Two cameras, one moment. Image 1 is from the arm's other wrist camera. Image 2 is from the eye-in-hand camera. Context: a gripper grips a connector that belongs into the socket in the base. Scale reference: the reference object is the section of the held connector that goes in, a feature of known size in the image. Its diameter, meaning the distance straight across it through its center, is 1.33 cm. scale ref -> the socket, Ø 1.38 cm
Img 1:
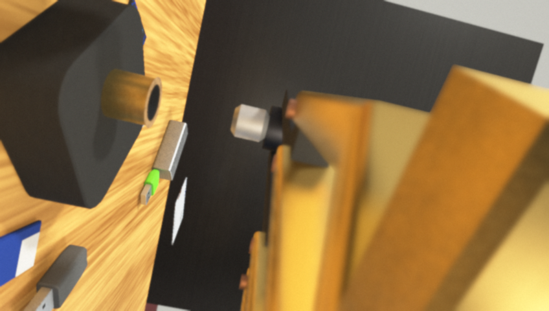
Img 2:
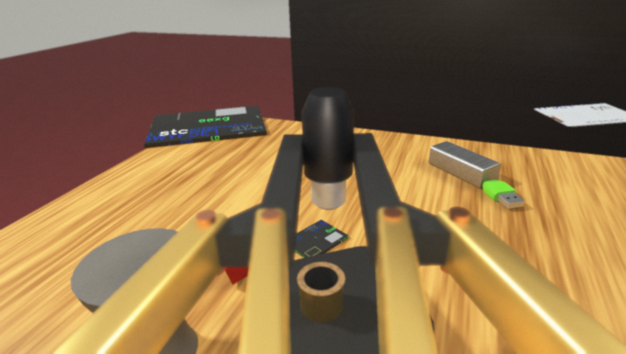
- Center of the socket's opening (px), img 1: (153, 102)
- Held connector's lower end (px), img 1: (233, 119)
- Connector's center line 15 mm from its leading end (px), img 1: (269, 127)
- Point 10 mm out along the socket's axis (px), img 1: (180, 108)
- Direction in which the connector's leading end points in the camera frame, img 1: [-0.97, -0.22, -0.09]
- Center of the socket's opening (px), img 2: (321, 278)
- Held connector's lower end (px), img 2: (328, 203)
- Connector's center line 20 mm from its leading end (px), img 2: (328, 156)
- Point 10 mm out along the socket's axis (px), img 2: (320, 258)
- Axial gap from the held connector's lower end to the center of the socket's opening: 29 mm
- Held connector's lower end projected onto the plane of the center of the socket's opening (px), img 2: (329, 262)
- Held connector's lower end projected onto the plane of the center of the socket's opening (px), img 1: (161, 102)

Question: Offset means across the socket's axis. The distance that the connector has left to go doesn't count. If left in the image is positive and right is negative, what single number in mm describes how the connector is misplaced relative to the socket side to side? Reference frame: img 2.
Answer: -3 mm

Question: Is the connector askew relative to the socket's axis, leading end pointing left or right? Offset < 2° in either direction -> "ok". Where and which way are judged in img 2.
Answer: ok

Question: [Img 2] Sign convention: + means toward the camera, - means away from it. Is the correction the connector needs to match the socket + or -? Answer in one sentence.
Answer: The correction is +.

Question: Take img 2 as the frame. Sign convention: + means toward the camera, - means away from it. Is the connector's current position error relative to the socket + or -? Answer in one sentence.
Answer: The error is -.
